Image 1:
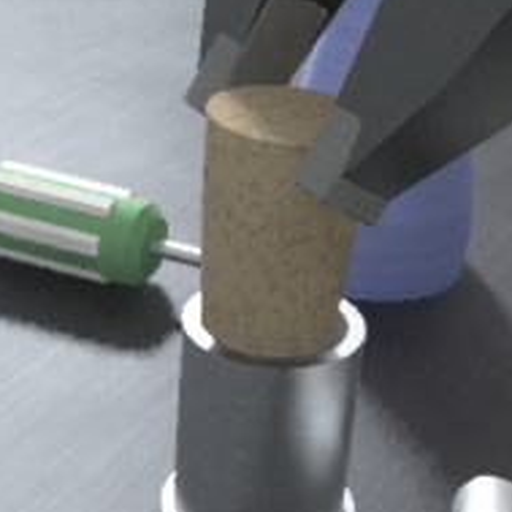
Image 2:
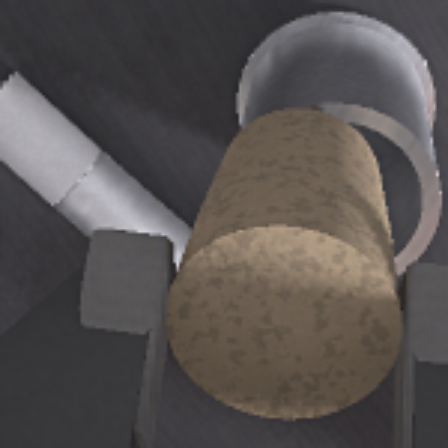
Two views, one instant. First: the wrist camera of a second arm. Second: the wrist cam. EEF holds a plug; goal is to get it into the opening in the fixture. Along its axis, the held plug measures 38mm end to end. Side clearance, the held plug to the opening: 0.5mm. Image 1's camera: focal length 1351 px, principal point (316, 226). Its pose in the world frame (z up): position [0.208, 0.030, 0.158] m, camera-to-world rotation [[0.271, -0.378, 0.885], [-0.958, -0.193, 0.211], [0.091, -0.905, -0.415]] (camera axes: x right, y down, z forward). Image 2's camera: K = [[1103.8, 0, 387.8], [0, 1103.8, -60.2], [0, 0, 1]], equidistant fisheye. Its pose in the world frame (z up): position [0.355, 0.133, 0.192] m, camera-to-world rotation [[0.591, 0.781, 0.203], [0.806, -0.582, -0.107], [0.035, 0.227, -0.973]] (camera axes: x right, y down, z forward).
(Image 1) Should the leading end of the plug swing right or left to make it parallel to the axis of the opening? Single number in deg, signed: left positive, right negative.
-1.5

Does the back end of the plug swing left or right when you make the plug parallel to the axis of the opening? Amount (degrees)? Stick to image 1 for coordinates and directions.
Left, 1.5°

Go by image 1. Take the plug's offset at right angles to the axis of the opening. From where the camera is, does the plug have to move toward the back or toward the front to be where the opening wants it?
back

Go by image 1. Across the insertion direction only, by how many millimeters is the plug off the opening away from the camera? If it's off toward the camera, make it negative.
-7.1 mm

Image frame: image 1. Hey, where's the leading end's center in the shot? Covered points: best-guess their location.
(267, 322)

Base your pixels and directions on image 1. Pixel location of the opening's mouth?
(274, 321)

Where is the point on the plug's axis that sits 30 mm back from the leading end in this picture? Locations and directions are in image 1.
(286, 161)

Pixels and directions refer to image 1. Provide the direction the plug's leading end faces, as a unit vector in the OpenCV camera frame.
[-0.12, 0.90, 0.41]

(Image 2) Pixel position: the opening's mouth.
(333, 202)

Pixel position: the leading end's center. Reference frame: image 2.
(300, 181)

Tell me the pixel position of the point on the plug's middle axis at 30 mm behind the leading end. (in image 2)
(287, 290)

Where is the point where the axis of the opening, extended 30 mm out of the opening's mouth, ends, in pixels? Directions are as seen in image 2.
(331, 307)

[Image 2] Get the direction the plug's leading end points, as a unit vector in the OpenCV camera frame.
[-0.02, -0.25, 0.97]

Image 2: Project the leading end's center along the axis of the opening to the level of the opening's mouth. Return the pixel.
(301, 171)

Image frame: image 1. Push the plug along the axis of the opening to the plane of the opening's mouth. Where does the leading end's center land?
(266, 340)
